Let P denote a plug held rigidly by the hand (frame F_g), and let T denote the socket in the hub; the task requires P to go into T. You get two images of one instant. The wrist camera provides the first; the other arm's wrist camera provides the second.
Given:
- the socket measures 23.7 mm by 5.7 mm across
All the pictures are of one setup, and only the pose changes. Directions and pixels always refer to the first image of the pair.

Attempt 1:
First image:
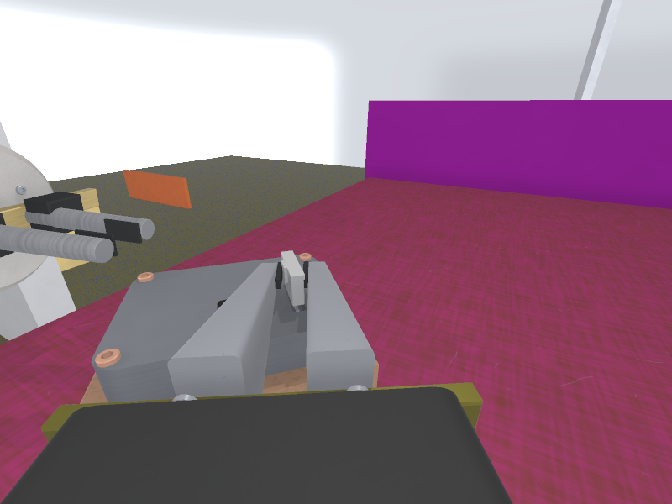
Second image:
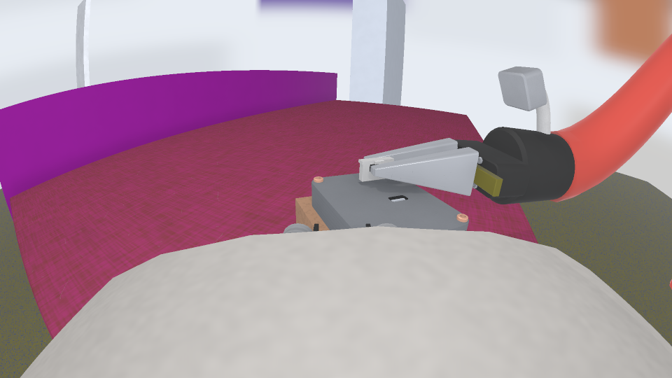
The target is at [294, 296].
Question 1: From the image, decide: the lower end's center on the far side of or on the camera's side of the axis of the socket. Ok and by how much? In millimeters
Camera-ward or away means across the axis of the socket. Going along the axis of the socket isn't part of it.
0.1 mm to the far side
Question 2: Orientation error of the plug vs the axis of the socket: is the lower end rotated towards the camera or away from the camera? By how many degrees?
0°

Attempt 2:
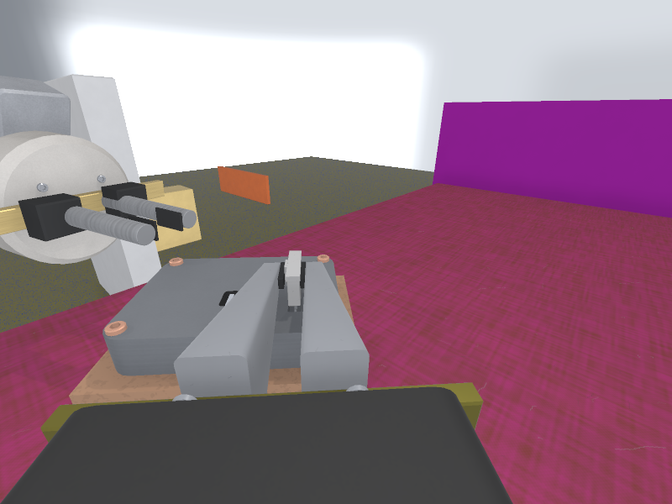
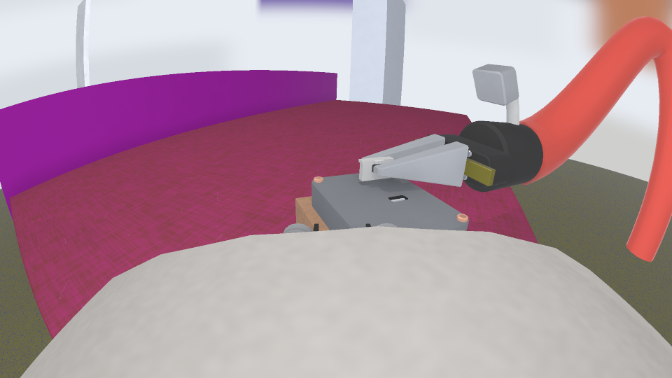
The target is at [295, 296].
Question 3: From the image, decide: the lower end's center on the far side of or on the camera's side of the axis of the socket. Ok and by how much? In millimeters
0.0 mm
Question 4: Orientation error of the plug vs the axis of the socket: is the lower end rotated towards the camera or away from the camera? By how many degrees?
0°

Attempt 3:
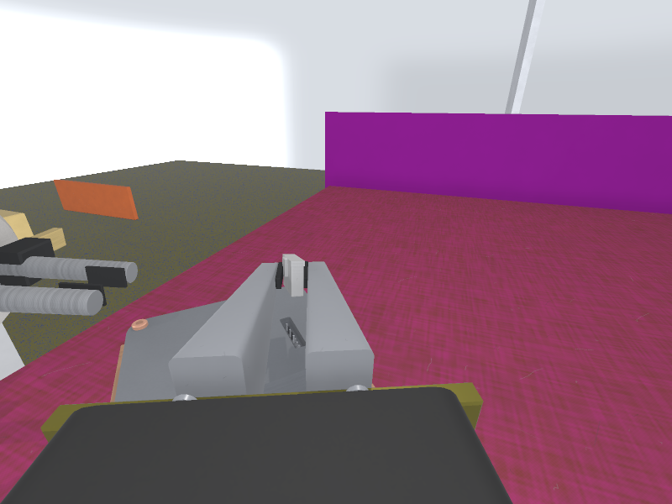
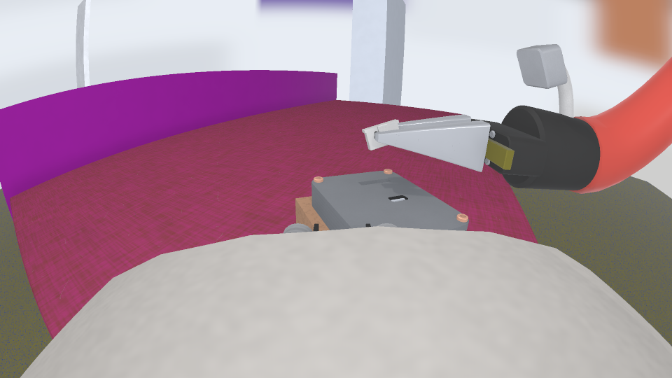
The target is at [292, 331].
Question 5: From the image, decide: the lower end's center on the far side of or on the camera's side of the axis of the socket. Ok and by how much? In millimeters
5.3 mm to the camera's side
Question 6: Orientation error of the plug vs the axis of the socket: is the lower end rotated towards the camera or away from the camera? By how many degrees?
18° towards

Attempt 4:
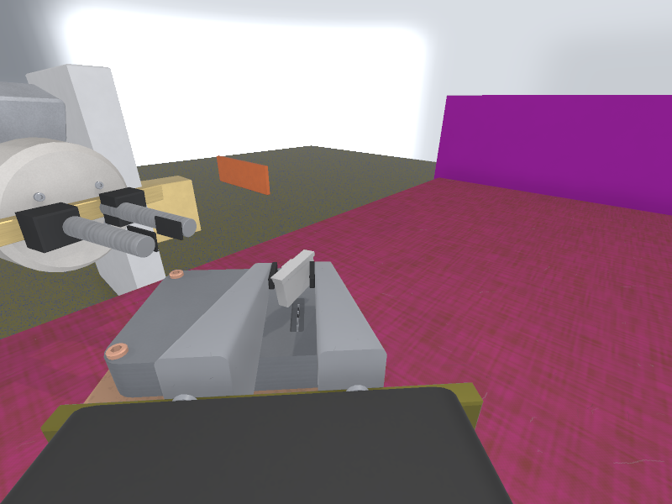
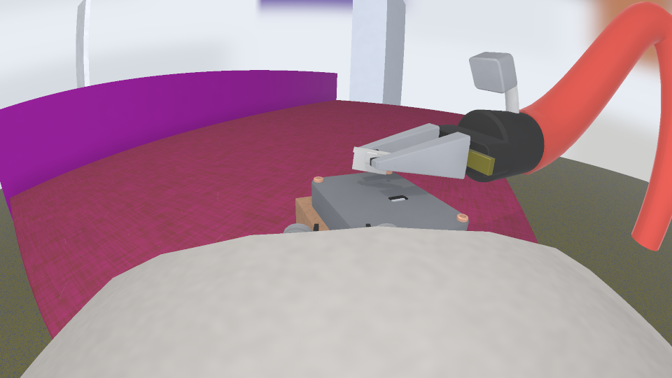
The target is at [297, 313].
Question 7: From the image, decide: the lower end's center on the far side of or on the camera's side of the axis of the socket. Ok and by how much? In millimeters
5.0 mm to the far side
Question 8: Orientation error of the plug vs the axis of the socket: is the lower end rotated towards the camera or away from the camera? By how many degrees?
2° away

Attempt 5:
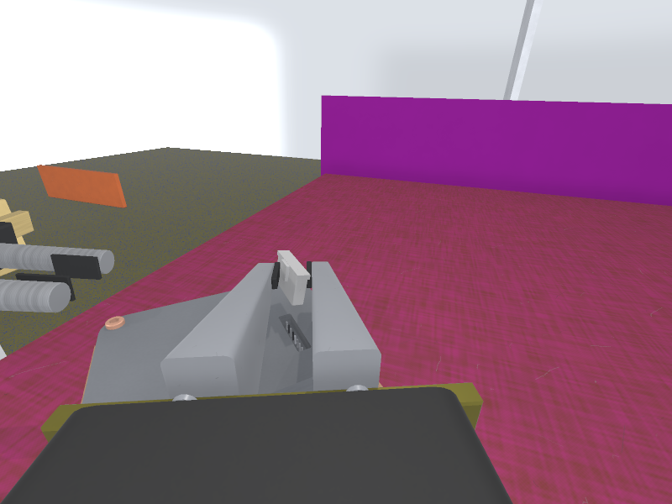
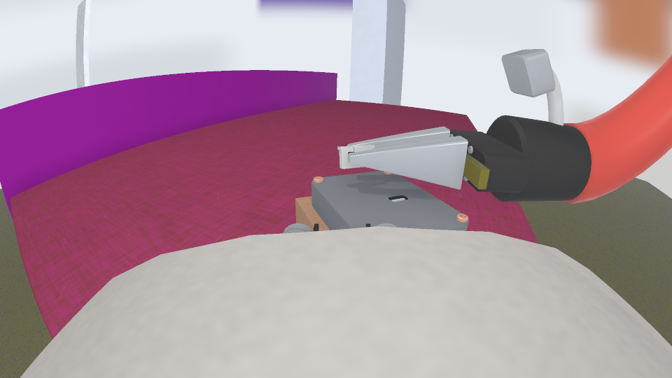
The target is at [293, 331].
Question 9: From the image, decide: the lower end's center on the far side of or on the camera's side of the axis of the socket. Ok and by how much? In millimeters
13.4 mm to the far side
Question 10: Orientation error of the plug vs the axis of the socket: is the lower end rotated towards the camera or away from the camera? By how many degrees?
4° towards
